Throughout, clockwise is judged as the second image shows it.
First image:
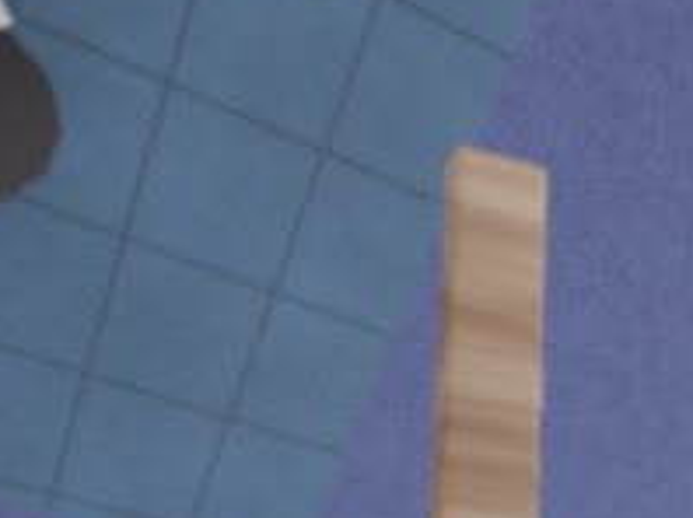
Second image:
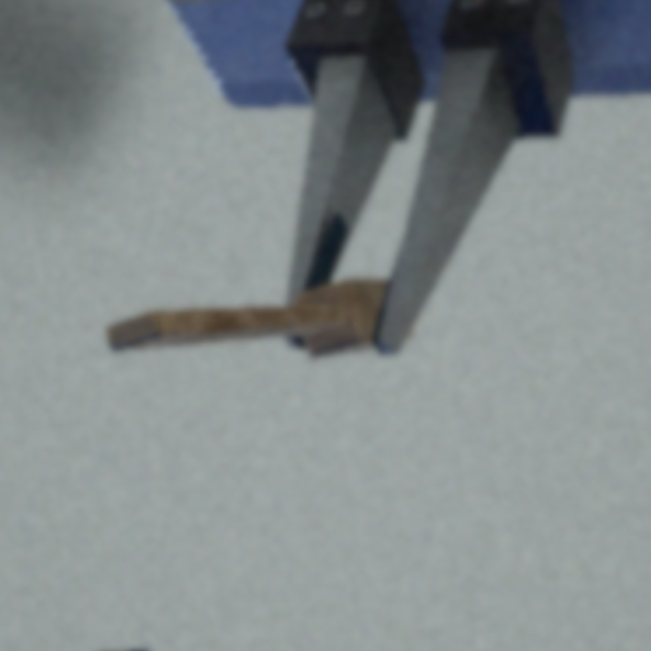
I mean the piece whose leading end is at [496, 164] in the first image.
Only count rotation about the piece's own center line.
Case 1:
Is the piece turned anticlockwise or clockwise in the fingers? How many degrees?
19 degrees anticlockwise
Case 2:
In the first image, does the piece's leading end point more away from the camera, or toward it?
Away
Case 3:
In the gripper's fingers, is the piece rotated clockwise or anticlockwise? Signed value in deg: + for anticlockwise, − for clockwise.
19
